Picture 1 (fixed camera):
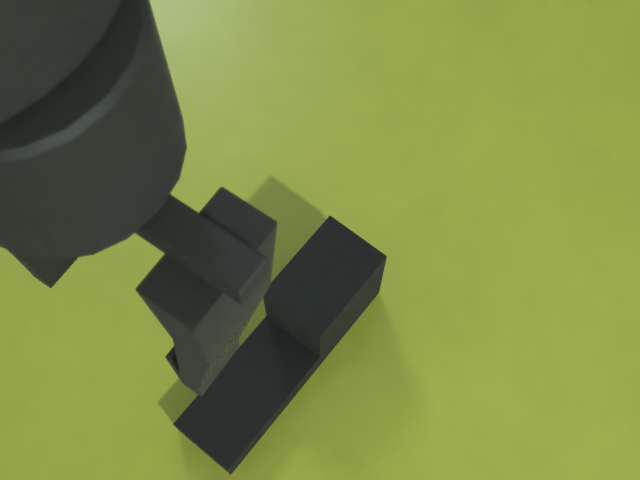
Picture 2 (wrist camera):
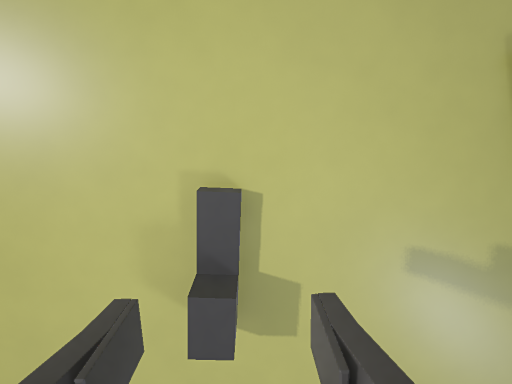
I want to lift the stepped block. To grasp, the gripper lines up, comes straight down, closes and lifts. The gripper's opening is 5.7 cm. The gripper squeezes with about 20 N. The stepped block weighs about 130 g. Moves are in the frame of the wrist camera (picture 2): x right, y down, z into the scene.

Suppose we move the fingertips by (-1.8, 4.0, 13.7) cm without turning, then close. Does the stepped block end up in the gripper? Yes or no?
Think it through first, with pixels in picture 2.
Open fingertips: (186, 296) and (257, 294)
Their height above the table: 3.1 cm
Way in: clear.
The fingers overlap it by 2.2 cm from their tips.
Width at the pads: 3.5 cm
Once gripped, the pads press on it head-on.
Weight: about 130 g
Center of mass: (216, 284), 0.5 cm horizontally from the middle of where it's gripped
The pads can hold that.
Answer: Yes

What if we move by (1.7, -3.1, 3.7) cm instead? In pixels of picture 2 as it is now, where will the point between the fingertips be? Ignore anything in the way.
(270, 221)
